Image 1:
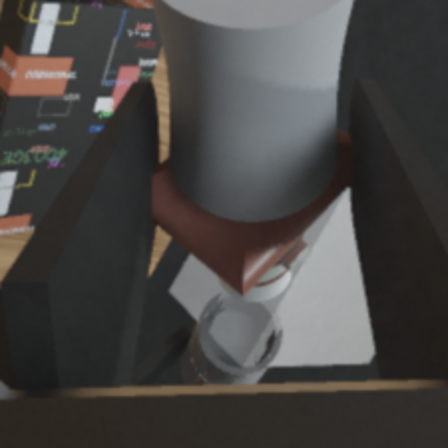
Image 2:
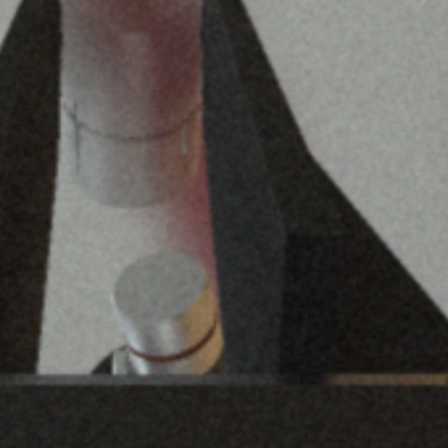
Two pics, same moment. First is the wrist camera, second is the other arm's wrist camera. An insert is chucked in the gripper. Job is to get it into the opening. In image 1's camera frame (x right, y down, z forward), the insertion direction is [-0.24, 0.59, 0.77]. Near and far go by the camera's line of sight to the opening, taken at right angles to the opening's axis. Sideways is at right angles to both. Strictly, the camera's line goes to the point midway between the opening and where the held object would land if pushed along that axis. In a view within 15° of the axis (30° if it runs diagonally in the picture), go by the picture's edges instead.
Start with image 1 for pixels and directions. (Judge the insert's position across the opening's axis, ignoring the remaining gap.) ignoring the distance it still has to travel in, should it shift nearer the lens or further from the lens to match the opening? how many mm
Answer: nearer the lens, 1.9 mm
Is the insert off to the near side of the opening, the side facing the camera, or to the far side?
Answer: far
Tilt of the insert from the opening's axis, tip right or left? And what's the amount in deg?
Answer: right, 13 degrees
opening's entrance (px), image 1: [240, 330]
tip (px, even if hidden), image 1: [254, 267]
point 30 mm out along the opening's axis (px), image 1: [277, 265]
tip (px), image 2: [158, 285]
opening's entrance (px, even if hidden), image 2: [131, 162]
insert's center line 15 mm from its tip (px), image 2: [182, 367]
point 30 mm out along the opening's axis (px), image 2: [131, 338]
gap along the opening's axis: 21.4 mm
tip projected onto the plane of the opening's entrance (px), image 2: [161, 156]
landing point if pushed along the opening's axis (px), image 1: [230, 312]
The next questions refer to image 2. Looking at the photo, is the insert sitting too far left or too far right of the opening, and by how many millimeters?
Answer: Too far right, 3.5 mm
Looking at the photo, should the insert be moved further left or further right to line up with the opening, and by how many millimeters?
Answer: Further left, 3.5 mm
